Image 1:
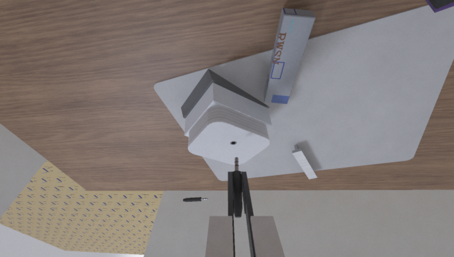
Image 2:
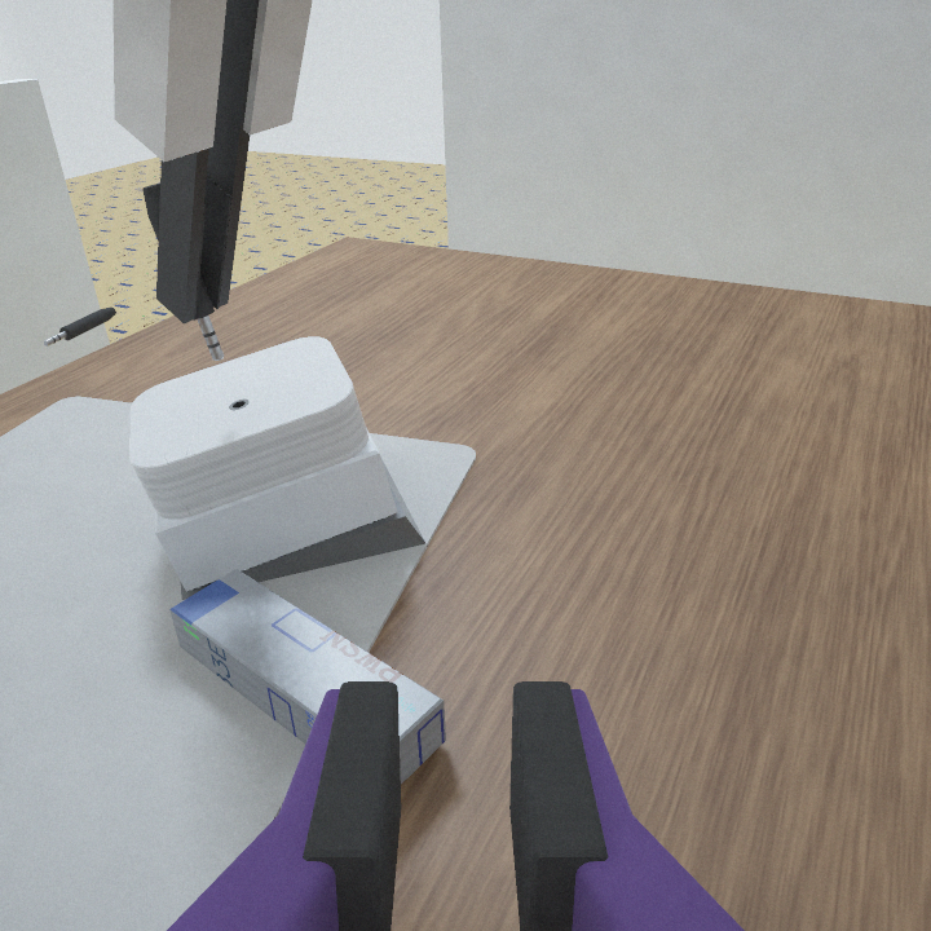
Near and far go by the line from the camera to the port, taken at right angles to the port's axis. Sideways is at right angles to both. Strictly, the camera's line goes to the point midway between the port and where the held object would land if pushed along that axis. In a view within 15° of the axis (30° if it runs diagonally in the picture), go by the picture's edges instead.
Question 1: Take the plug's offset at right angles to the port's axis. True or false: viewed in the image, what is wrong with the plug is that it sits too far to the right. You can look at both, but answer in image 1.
True

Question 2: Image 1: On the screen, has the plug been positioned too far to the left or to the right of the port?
It has been positioned too far to the right.

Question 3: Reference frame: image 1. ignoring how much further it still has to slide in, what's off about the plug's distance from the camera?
it's too close

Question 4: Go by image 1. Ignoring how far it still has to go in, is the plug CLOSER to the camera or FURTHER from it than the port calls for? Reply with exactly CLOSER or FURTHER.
CLOSER

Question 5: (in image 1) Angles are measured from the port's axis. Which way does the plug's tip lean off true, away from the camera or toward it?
Toward

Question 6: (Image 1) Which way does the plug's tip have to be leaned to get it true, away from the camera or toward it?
Away

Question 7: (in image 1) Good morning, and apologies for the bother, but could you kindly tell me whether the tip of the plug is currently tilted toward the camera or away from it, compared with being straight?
Toward

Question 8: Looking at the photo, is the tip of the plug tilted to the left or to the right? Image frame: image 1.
To the right.
